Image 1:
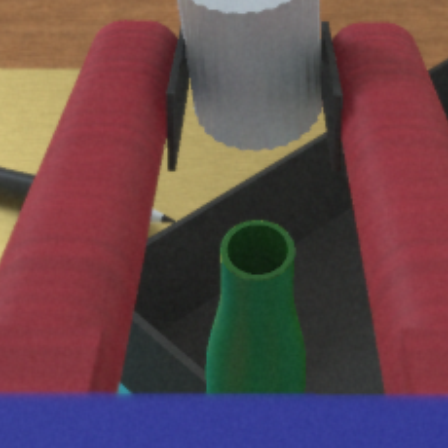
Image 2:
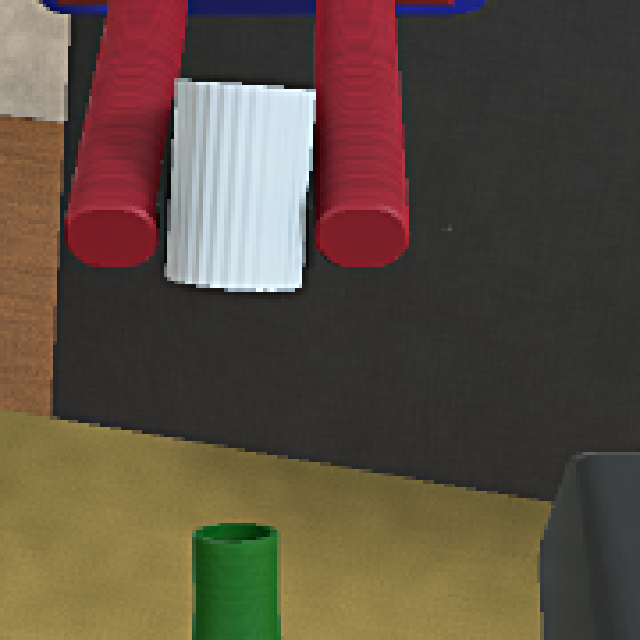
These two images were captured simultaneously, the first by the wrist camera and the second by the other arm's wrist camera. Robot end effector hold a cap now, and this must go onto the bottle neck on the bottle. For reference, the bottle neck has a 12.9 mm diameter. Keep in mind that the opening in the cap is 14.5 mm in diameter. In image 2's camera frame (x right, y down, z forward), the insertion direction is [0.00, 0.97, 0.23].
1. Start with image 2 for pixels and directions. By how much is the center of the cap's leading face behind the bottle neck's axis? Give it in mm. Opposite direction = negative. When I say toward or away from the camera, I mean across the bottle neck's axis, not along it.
0
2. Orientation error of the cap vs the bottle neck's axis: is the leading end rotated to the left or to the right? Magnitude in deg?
Left, 4.5°
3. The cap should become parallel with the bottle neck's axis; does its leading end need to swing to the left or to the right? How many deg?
Right, 4.5°
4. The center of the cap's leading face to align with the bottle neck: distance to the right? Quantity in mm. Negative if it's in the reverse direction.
0
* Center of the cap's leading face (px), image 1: (258, 101)
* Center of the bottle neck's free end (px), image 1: (257, 249)
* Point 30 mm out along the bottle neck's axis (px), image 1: (259, 133)
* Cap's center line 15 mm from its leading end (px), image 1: (251, 30)
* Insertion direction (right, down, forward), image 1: [-0.02, 0.72, 0.70]
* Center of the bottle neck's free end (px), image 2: (235, 532)
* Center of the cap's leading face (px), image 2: (233, 281)
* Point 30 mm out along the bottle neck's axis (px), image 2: (233, 331)
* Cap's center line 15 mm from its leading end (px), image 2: (240, 175)
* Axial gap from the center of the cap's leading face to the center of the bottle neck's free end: 37 mm
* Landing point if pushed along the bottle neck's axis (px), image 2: (236, 532)
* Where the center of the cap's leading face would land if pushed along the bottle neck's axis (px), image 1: (257, 248)
